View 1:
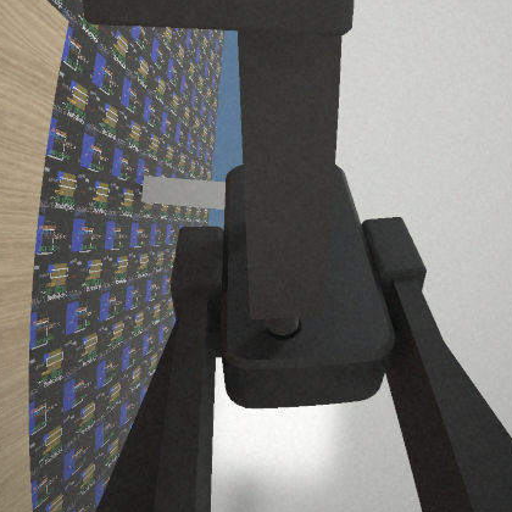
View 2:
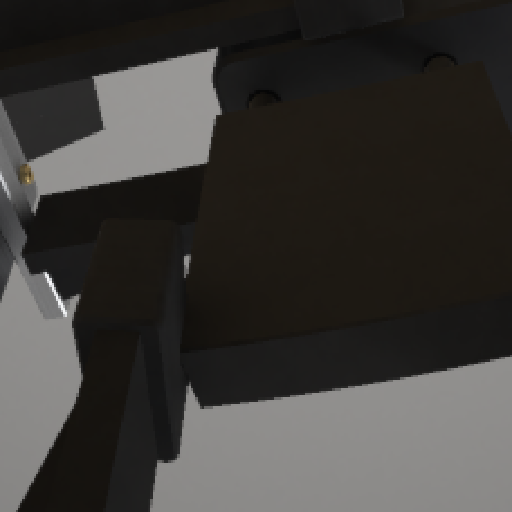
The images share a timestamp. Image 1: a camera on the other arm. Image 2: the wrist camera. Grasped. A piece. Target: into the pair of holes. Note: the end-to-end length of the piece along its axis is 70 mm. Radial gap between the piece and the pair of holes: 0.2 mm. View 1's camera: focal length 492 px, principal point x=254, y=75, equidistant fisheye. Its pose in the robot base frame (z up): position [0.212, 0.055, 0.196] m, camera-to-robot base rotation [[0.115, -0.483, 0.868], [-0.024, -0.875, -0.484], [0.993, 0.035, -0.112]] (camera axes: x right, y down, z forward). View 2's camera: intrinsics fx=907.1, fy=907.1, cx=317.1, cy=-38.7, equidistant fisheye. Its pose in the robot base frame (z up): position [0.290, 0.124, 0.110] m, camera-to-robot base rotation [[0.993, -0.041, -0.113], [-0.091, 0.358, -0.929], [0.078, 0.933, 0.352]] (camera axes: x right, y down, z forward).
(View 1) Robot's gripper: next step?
It's lined up and straight, so slide it straight in.
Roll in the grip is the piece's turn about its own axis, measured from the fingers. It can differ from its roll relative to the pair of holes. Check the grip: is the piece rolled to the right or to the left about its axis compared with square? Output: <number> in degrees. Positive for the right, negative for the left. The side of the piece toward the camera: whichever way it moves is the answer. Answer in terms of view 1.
14
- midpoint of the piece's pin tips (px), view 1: x=276, y=261
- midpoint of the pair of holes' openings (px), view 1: x=276, y=262
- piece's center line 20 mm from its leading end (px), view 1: x=276, y=183
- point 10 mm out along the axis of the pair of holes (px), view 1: x=277, y=225
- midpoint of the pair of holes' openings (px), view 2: x=351, y=86
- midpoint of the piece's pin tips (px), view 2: x=351, y=87
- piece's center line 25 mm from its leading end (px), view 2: x=358, y=158
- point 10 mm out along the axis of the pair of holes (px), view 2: x=354, y=113
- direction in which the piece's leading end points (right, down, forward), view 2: [-0.01, -0.34, 0.94]
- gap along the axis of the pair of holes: 0 mm
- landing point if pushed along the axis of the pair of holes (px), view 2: x=351, y=86
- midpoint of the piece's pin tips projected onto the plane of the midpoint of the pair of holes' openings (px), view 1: x=276, y=262
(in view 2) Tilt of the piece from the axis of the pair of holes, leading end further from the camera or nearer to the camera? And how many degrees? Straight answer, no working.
0°
